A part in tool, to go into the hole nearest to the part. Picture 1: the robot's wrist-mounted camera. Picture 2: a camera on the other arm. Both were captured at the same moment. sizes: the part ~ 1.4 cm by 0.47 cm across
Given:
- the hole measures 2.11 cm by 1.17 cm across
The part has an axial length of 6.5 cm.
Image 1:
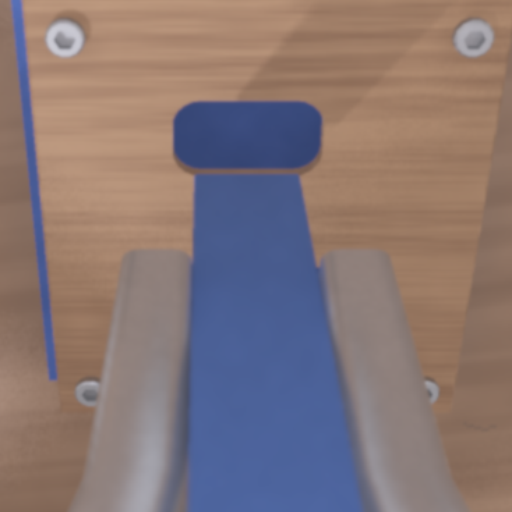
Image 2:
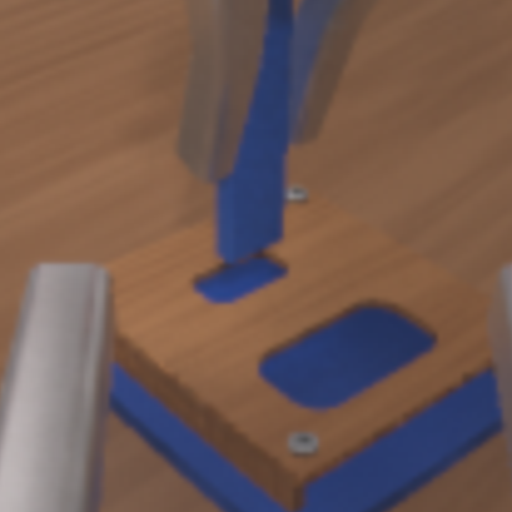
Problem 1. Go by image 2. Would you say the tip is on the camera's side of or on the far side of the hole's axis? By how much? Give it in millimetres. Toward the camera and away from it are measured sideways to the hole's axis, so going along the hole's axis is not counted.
2.6 mm to the camera's side
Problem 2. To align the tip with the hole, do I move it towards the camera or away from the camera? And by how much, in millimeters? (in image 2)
2.6 mm away
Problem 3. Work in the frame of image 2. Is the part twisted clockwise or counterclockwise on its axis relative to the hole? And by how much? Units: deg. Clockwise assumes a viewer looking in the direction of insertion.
0 degrees
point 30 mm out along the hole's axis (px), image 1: (258, 256)
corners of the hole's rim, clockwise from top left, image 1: (171, 100), (325, 100), (320, 175), (173, 176)
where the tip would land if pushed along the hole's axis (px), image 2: (249, 283)
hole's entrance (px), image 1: (247, 139)
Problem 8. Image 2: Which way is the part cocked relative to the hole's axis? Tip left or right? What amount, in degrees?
0 degrees
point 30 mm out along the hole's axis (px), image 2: (244, 147)
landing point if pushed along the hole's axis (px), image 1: (244, 158)
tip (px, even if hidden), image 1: (246, 187)
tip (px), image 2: (250, 249)
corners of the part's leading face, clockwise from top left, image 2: (218, 256), (268, 234), (280, 241), (230, 265)
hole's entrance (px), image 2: (241, 275)
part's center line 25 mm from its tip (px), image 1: (255, 296)
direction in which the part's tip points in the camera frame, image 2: [-0.02, 0.86, 0.50]
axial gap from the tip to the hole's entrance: 8.4 mm
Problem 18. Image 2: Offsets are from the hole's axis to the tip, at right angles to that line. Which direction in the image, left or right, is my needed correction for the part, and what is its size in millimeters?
Left, 1.7 mm
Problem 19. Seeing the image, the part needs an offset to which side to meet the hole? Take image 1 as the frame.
The right
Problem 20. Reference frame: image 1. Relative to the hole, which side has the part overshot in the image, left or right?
Left
